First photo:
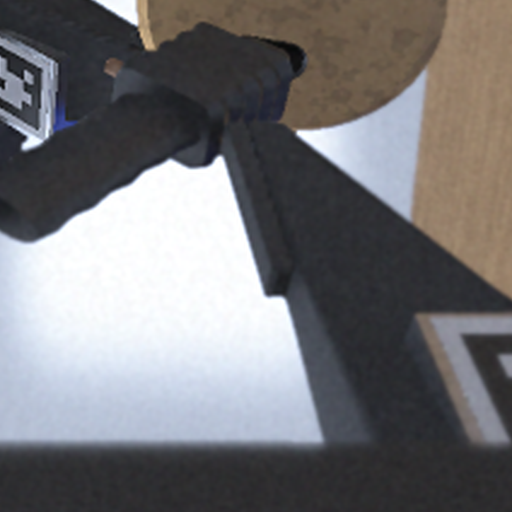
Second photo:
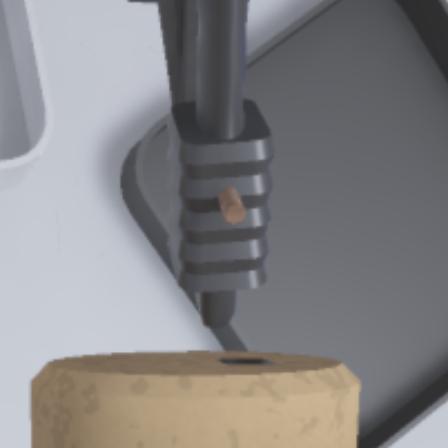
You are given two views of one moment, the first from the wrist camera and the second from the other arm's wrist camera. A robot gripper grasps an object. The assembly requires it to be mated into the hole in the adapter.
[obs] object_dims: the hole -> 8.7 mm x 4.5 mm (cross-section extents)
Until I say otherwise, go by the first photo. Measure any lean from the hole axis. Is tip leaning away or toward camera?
away
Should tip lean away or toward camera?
toward
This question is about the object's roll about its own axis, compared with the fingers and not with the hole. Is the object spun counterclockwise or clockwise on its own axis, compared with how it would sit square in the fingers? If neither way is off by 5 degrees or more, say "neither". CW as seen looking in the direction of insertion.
neither
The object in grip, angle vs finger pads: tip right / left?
Right
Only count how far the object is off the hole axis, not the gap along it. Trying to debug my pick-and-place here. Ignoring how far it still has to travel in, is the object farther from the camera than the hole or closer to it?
Closer
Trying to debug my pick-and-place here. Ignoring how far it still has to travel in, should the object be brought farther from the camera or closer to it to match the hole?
Farther
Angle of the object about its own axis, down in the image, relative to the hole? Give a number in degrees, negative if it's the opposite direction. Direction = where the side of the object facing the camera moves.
0
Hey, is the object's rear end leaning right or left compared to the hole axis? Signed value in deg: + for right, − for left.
-27
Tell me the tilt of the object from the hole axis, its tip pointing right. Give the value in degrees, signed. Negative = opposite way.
27
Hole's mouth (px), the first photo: [265, 58]
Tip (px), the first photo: [266, 54]
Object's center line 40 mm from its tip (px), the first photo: [33, 193]
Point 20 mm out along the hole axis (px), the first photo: [245, 154]
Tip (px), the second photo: [213, 314]
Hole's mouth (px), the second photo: [245, 361]
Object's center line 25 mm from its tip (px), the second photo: [220, 71]
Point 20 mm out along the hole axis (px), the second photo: [251, 168]
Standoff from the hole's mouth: 5.1 mm
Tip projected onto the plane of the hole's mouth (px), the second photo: [212, 361]
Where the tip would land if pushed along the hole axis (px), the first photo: [271, 32]
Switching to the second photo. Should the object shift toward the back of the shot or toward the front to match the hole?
Toward the back
